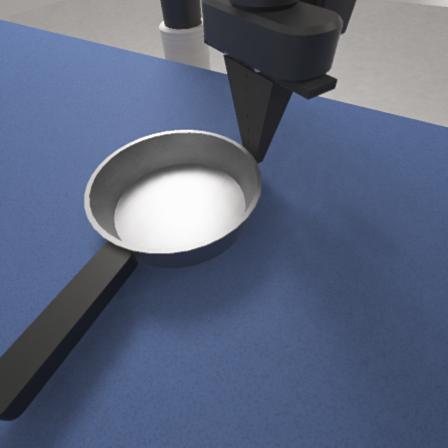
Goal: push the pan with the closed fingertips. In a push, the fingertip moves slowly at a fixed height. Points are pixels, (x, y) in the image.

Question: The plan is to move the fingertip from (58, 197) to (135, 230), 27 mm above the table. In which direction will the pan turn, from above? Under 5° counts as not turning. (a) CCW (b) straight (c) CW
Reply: a
